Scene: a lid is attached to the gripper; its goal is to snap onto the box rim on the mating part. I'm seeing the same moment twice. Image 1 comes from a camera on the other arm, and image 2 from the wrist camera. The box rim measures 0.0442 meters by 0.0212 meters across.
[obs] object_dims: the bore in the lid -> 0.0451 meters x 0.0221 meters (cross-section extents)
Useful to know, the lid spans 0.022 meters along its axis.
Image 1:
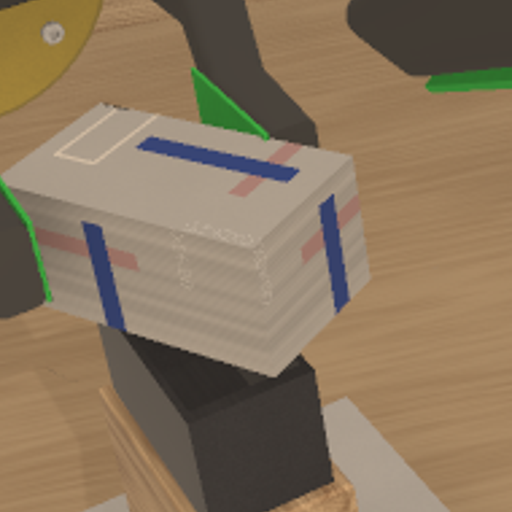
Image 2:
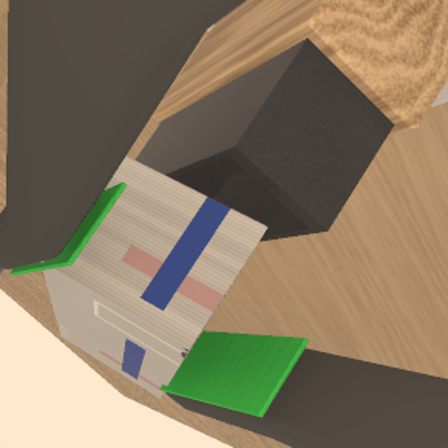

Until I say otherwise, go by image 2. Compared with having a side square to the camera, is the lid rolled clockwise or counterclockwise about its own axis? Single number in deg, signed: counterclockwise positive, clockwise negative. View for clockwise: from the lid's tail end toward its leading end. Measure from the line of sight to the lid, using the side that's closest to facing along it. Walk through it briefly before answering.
Across its leading end, its midline runs from (114, 215) to (235, 280)
Square to the camera, that would run from (115, 212) to (232, 283)
So it's rolled about 7° counterclockwise
So: 7
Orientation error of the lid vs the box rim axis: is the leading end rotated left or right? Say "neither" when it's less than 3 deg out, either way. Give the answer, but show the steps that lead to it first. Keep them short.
Leading end at (172, 247)
20 mm back along its center line: (116, 330)
If it were straight, that would be at (116, 330)
The difference has a component of 0.0 px right
At about 5.37 px/mm, that's 0.0 / 5.37 = 0.0 mm
Its tail end leans asin(0.0 / 20) = 0° that way
So: neither
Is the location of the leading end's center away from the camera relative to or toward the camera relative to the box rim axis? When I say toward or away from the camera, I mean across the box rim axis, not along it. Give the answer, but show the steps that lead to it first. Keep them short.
Image 2: leading end at (172, 247), box rim at (200, 211)
Image 1: leading end at (194, 291), box rim at (194, 325)
Let g be the gap along the axis, d the offset away from image 2's camera, and s the offset to the right in image 2
s ≈ -0.6 mm
In image 2 it looks 8.3 mm out along the axis: 0.9 g + 0.44 d = 8.3
In image 1 it looks 5.3 mm out along the axis: 0.82 g - 0.45 d + 0.36 s = 5.3
Solving: g = 8.0 mm, d = 2.4 mm
So: away
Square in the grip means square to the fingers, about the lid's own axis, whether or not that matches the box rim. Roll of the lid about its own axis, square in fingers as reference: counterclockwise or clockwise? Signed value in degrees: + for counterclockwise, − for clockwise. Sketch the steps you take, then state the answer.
Across its leading end, its midline runs from (114, 215) to (235, 280)
Square in the fingers, that would run from (123, 205) to (220, 287)
So it's rolled about 30° counterclockwise
So: 30
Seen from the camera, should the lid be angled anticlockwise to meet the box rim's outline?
No
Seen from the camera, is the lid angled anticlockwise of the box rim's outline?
Yes
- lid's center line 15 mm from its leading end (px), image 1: (177, 210)
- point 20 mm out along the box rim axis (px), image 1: (172, 221)
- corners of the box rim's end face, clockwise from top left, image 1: (87, 285), (201, 242), (315, 370), (187, 424)
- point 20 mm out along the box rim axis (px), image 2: (144, 295)
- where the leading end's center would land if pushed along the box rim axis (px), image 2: (194, 214)
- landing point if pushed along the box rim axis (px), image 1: (203, 332)
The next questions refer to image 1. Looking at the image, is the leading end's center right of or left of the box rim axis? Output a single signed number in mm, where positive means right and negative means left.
1.1
